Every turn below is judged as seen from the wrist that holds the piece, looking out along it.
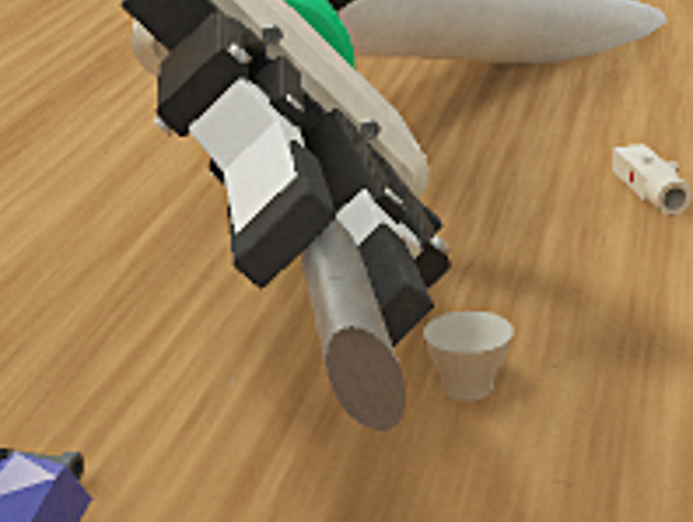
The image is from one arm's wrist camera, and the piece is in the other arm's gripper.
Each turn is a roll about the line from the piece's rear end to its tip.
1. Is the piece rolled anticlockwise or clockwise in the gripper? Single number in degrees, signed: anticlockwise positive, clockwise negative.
+19
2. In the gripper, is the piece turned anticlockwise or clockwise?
Anticlockwise
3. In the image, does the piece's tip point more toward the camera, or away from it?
Toward
